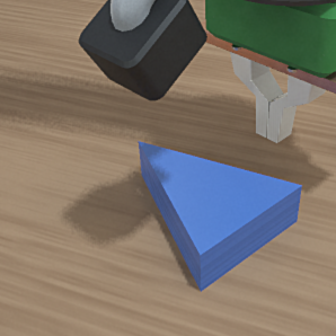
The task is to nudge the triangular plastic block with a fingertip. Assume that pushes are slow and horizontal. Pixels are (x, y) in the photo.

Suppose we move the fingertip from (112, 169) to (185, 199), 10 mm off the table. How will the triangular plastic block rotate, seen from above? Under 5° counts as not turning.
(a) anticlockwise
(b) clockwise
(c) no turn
b
